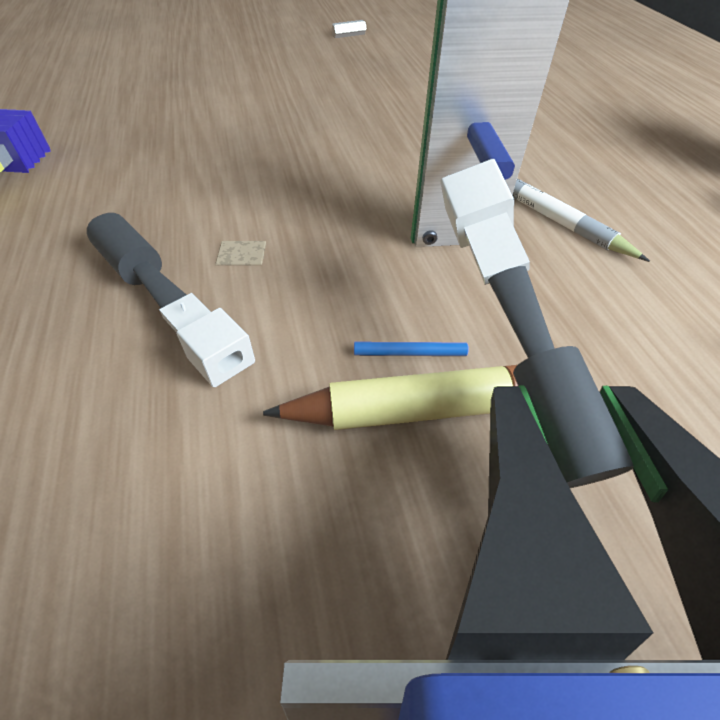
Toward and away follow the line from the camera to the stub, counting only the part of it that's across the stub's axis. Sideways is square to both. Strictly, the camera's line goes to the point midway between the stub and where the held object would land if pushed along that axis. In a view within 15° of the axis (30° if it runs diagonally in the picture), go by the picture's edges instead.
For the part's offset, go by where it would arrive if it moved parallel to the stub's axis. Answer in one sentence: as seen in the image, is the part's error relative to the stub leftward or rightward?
Its error is leftward.

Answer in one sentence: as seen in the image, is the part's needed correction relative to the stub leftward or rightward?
Its needed correction is rightward.

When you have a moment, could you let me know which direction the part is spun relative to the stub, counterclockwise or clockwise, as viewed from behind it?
Counterclockwise

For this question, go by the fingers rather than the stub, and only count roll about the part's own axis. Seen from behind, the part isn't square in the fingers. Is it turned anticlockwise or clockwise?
anticlockwise

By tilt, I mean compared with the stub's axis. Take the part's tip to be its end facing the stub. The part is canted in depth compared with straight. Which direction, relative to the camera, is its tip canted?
Toward the camera

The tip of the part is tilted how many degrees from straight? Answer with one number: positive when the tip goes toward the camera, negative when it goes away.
+13°
